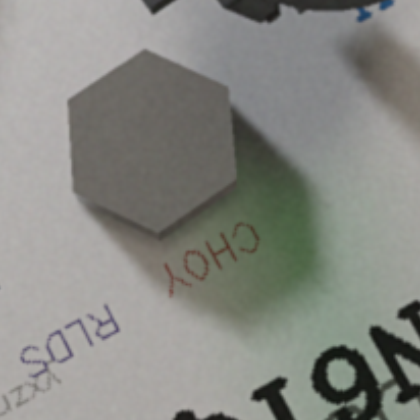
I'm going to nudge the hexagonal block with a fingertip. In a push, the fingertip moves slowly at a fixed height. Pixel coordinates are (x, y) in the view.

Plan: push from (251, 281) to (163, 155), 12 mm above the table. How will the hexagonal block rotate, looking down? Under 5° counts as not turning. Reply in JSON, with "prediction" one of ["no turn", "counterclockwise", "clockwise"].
{"prediction": "no turn"}

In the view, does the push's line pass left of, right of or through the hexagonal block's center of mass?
Through it

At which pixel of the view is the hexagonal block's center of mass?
(152, 144)

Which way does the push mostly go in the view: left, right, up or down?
up
